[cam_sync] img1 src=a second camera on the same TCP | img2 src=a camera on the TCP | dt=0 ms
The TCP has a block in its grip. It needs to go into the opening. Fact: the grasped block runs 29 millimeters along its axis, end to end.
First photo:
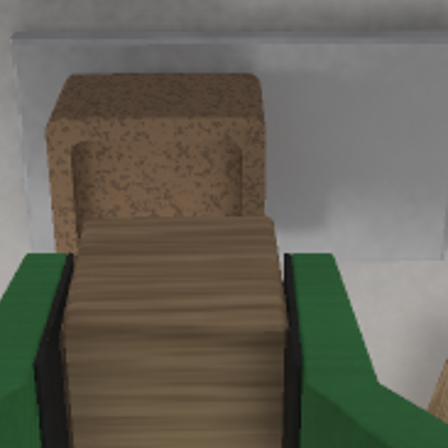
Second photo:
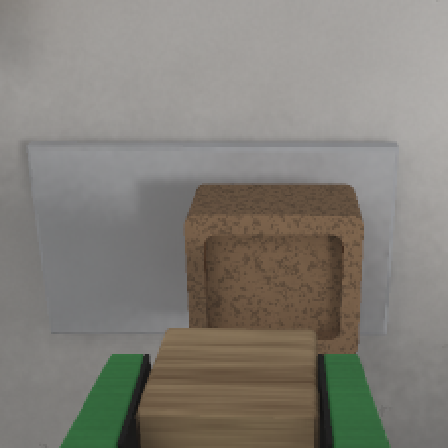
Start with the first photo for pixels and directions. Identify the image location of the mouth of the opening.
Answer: (158, 205)

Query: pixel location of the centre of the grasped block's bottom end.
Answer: (180, 282)

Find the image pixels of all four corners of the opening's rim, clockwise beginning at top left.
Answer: (69, 141), (242, 140), (241, 266), (79, 267)

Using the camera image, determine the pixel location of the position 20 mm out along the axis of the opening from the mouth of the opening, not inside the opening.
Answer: (151, 259)

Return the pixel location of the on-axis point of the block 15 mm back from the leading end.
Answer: (178, 339)

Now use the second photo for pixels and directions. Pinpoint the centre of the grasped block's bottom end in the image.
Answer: (242, 381)

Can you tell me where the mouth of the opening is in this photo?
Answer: (273, 288)

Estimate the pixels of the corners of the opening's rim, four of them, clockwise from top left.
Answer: (203, 234), (344, 234), (340, 340), (207, 339)

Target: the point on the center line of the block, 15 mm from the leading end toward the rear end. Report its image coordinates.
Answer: (235, 425)

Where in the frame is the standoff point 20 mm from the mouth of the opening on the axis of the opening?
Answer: (272, 329)

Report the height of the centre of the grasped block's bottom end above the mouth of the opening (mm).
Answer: 33.9

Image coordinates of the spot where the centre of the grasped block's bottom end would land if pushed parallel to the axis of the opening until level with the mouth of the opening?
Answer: (250, 305)

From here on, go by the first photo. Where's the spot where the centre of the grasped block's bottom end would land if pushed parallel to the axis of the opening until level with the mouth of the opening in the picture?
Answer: (187, 185)

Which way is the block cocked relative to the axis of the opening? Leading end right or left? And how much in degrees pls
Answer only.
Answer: 1.1° left

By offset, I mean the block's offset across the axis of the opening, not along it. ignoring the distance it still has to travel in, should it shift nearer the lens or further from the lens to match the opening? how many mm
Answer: further from the lens, 3.8 mm

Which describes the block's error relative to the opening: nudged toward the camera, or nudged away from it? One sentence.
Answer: It's nudged toward the camera.

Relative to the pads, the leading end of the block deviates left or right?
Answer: Left

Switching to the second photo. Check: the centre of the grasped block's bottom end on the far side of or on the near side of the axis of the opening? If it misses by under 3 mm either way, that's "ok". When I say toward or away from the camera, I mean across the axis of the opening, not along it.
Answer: Far side

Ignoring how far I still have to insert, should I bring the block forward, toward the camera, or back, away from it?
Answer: I should bring it forward.
